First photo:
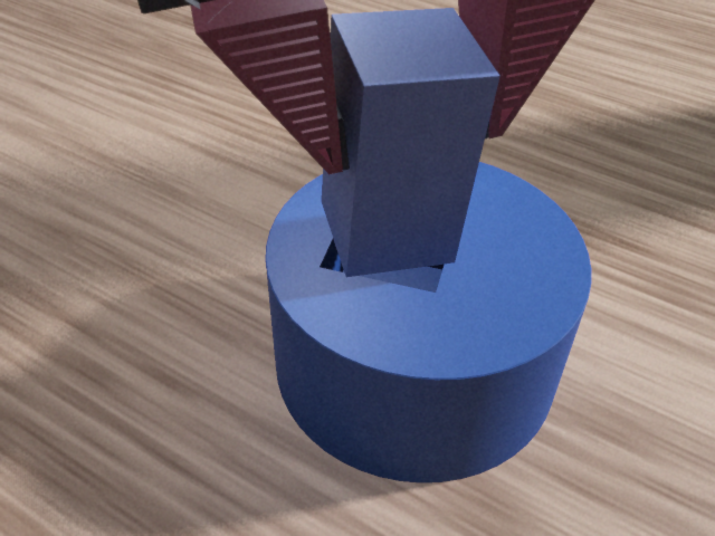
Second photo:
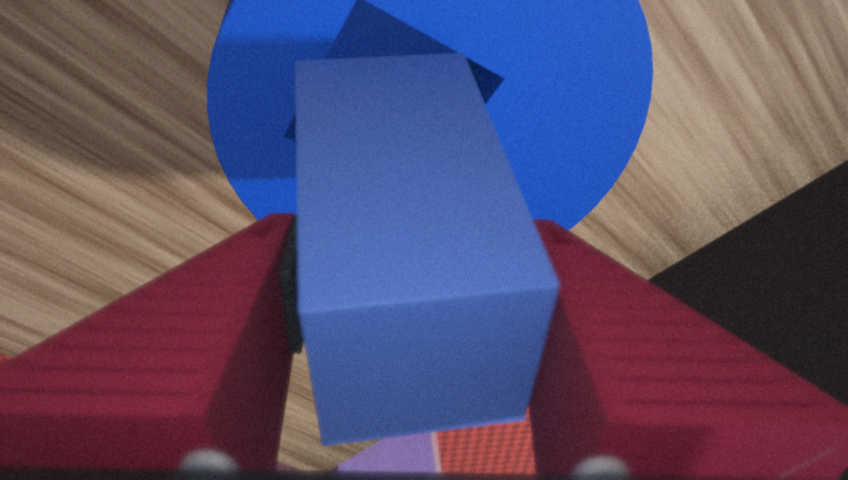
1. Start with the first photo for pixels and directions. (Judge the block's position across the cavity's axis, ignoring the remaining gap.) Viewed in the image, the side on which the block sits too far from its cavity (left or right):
Left
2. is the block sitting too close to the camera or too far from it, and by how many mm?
too close to the camera, 2.1 mm
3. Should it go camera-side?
No.
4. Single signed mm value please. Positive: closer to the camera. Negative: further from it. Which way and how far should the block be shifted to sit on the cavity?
-2.1
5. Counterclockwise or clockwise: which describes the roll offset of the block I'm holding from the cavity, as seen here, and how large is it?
Counterclockwise, 31°.
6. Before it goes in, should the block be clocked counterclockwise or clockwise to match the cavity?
clockwise
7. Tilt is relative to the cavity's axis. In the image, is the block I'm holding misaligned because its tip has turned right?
No
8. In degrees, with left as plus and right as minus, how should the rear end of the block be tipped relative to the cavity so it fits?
+3°
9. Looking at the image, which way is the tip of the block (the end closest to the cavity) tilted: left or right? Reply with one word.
left
